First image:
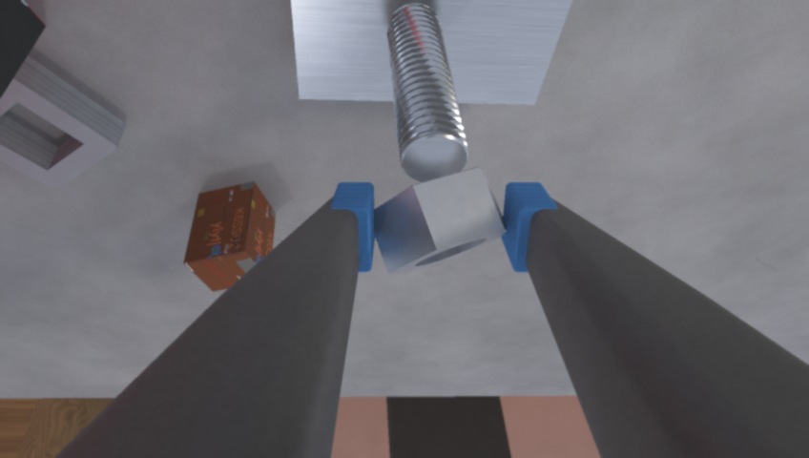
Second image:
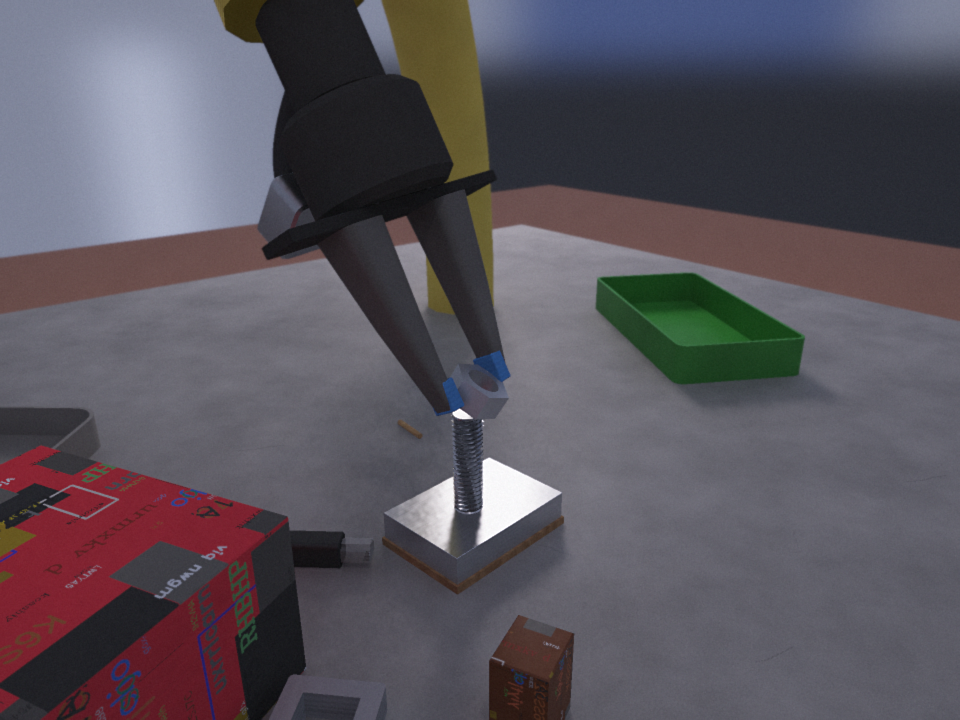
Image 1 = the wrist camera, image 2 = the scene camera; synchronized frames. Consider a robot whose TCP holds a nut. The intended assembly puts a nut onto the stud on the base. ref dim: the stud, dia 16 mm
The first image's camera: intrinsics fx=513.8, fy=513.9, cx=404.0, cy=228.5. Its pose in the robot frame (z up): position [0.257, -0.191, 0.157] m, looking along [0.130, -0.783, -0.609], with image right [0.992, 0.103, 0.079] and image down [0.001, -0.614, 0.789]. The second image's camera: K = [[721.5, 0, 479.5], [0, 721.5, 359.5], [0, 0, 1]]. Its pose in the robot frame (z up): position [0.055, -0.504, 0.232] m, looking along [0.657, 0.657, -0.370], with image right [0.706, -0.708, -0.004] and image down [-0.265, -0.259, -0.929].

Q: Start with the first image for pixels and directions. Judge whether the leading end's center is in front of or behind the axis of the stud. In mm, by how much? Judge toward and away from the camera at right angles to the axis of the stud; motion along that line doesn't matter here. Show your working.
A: The first image: leading end at (429, 195), stud at (434, 161)
The second image: leading end at (469, 402), stud at (467, 412)
Let g be the gap along the axis, d the offset away from the first image's camera, and s the offset to the right in the first image
s ≈ -2.4 mm
In the first image it looks 7.2 mm out along the axis: 0.71 g + 0.7 d + 0.01 s = 7.2
In the second image it looks 5.1 mm out along the axis: 0.9 g - 0.23 d + 0.37 s = 5.1
Solving: g = 7.4 mm, d = 2.8 mm
Answer: 2.8 mm behind
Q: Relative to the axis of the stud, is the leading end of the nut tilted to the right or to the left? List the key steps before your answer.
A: Leading end at (429, 195)
10 mm back along its center line: (445, 237)
If it were straight, that would be at (434, 231)
The difference has a component of 9.6 px to the right
At about 4.68 px/mm, that's 9.6 / 4.68 = 2.1 mm
Its tail end leans asin(2.1 / 10) = 12° that way, so its leading end points to the left
Answer: Left
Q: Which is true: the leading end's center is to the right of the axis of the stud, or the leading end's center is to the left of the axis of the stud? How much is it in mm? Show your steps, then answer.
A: Leading end at (429, 195), stud at (434, 161)
Gap along the axis ≈ 7.4 mm
Pushed straight on, it lands at (425, 171)
Its miss has a component of 10.5 px to the left
Scale that way ≈ 4.39 px/mm
Offset = 10.5 / 4.39 = 2.4 mm
Answer: 2.4 mm left
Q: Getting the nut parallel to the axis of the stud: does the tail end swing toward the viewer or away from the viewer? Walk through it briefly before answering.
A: If it were straight, the nut would be seen about 49° from end-on
It's seen about 78° from end-on
Its tail end leans 78 - 49 = 29° away from the viewer, so its leading end points toward the viewer
Answer: Toward
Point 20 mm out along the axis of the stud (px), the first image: (446, 231)
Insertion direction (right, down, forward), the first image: [-0.08, -0.79, 0.61]
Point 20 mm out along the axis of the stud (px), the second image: (467, 375)
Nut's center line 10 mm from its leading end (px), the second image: (479, 386)
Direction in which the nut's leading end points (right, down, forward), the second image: [-0.50, 0.78, 0.38]
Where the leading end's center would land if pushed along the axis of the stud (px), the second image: (469, 415)
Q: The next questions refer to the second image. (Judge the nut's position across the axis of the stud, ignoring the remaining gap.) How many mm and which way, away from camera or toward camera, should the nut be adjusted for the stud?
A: 3.5 mm away from the camera.
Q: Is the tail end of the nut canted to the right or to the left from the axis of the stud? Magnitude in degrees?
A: 30 degrees right
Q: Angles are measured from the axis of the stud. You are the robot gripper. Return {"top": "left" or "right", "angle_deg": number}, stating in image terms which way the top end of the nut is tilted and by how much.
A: {"top": "right", "angle_deg": 30}
